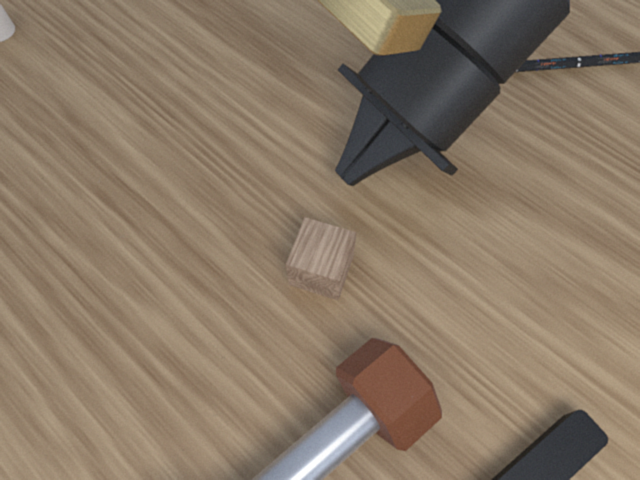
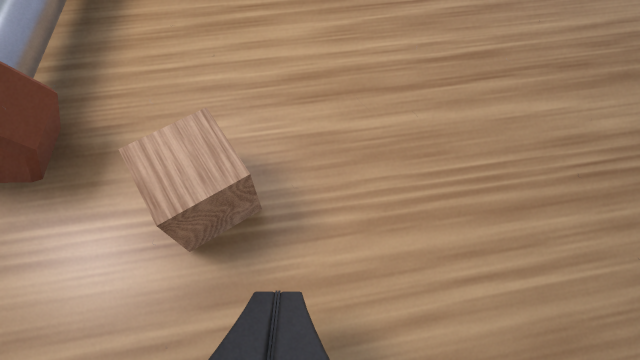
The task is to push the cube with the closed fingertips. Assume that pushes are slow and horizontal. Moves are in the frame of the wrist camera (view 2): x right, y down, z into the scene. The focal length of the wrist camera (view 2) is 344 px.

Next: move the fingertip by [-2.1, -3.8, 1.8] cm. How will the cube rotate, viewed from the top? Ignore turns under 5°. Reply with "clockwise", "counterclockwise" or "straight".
counterclockwise

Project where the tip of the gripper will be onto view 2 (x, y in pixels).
[228, 181]

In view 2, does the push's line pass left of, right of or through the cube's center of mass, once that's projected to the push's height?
Right of it

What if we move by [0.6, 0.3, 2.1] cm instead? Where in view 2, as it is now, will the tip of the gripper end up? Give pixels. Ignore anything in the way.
[300, 287]
